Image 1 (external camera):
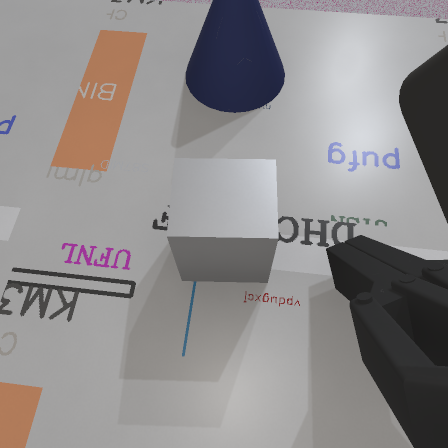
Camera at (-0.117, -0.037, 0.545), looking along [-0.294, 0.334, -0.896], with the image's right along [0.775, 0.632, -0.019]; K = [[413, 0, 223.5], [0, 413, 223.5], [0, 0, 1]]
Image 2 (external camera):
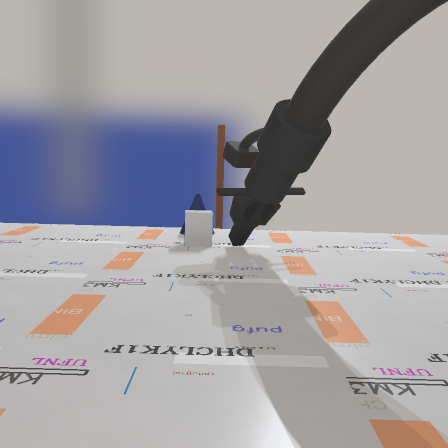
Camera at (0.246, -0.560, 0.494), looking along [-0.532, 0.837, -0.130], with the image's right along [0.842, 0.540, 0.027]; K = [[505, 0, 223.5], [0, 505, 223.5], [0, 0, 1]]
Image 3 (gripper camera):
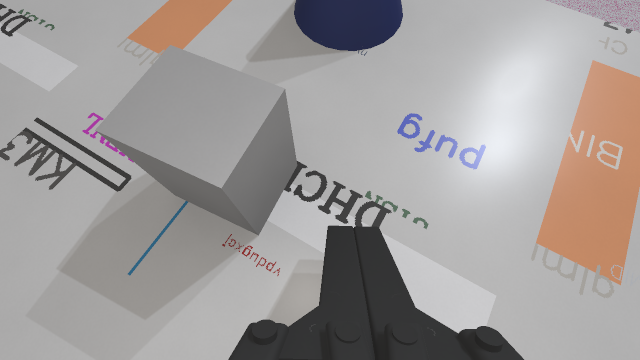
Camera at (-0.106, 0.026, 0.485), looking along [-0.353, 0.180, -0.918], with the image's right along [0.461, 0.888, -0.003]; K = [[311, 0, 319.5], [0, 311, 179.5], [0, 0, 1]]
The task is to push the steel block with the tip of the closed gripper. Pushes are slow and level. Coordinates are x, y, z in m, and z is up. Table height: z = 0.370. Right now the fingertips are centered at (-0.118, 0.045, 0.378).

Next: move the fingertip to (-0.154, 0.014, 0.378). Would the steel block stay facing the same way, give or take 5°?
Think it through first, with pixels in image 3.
The push goes from (352, 252) to (230, 204).
In image 3, it goes mostly left.
The center of mass is at (219, 151). Projected to the push's height, it's at (232, 171).
The push's line passes below the center of mass.
Pushing left, below the center of mass, turns it clockwise.
Answer: No

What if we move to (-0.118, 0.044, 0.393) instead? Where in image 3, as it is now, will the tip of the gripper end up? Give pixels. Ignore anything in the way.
(356, 243)
